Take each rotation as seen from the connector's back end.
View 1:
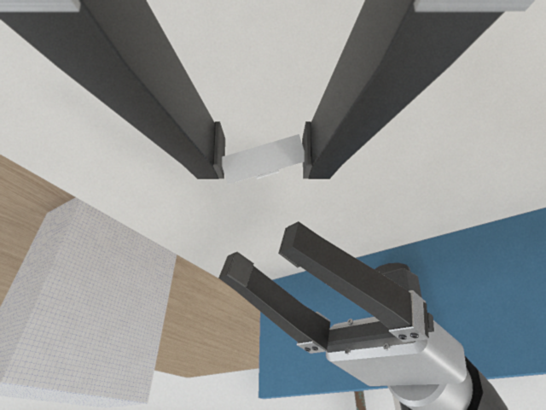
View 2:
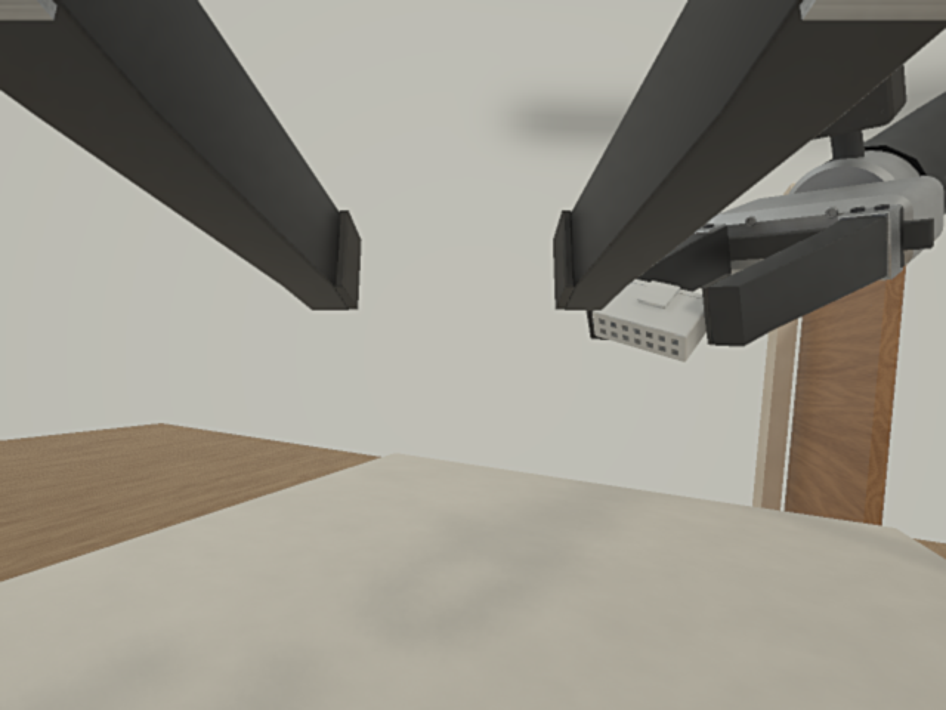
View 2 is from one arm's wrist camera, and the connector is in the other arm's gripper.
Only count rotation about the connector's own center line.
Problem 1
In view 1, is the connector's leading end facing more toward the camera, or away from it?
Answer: Away
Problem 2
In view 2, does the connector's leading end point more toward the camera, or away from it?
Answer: Toward
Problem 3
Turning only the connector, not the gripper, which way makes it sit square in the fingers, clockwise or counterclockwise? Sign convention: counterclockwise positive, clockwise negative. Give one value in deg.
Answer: -16
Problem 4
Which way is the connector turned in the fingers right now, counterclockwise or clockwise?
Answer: Counterclockwise
